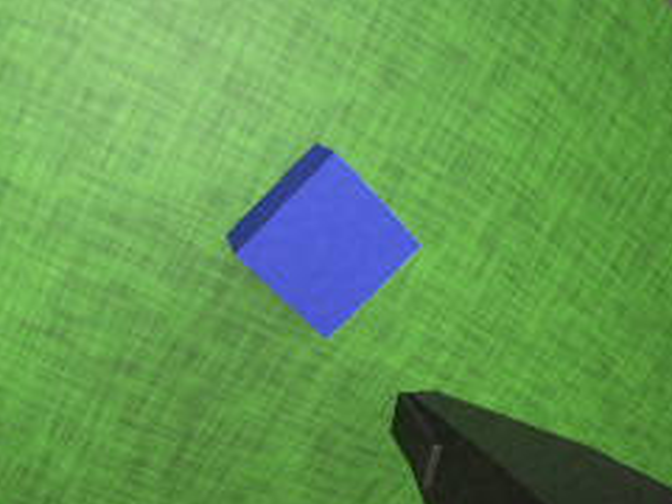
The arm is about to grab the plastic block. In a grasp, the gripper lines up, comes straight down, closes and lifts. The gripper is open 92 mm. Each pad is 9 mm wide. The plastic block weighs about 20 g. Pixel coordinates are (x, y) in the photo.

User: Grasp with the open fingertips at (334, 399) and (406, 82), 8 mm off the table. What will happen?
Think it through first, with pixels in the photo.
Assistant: Way in: clear.
The fingers overlap it by 10 mm from their tips.
They meet a corner or a slope.
That's too steep for friction to hold.
Answer: It slips out as the fingers close.
